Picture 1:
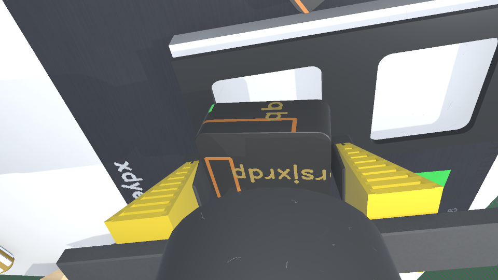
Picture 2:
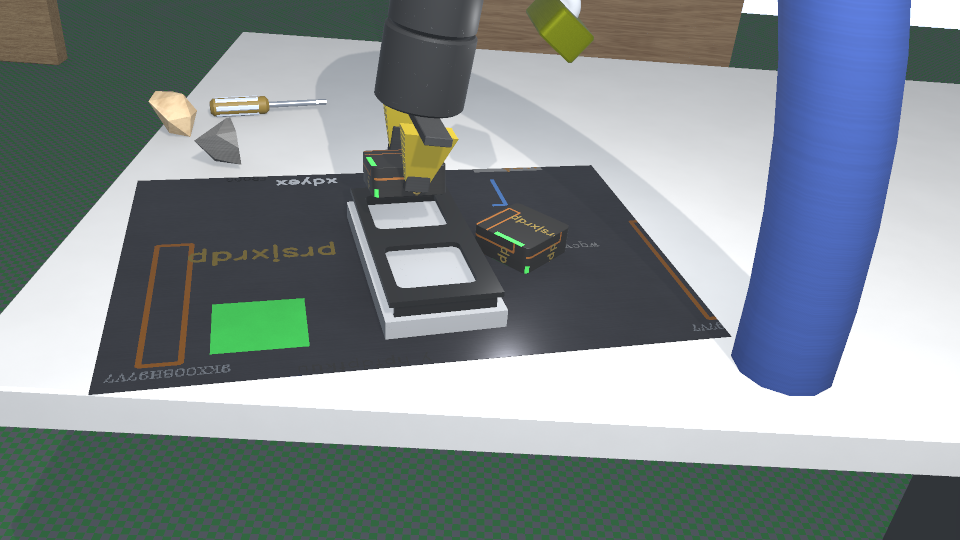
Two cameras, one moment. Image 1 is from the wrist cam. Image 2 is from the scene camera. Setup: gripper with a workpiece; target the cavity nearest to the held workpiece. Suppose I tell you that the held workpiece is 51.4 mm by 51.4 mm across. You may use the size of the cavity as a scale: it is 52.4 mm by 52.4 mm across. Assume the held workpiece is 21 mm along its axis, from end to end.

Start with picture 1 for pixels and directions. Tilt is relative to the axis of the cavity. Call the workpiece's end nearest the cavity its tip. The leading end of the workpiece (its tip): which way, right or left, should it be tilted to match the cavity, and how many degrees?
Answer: Left, 10°
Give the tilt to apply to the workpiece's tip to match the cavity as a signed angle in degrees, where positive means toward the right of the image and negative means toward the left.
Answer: -10°
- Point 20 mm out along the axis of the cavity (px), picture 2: [406, 185]
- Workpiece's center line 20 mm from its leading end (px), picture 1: [266, 179]
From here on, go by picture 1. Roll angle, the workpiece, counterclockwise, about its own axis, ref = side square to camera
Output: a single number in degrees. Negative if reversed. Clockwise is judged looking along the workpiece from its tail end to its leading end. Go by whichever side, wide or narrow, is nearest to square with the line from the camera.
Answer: +14
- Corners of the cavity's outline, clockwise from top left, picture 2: [364, 195], [432, 191], [449, 224], [376, 229]
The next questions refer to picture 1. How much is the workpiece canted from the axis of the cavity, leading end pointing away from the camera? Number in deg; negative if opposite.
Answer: 0
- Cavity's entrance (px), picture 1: [271, 119]
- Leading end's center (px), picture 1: [272, 147]
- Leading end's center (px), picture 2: [403, 186]
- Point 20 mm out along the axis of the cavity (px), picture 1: [273, 145]
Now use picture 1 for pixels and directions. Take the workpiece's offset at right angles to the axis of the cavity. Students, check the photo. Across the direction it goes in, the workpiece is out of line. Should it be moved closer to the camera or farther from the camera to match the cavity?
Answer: Closer
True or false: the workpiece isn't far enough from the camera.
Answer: False
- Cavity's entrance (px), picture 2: [406, 209]
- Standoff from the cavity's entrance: 18.8 mm
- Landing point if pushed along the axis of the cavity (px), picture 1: [270, 123]
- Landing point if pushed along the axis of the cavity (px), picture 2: [402, 209]
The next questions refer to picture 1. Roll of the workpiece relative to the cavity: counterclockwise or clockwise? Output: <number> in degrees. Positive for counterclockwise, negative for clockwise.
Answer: -1
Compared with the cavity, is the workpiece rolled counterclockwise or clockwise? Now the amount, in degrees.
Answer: Clockwise, 1°
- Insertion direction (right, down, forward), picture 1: [-0.01, -0.64, 0.77]
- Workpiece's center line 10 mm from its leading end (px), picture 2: [403, 172]
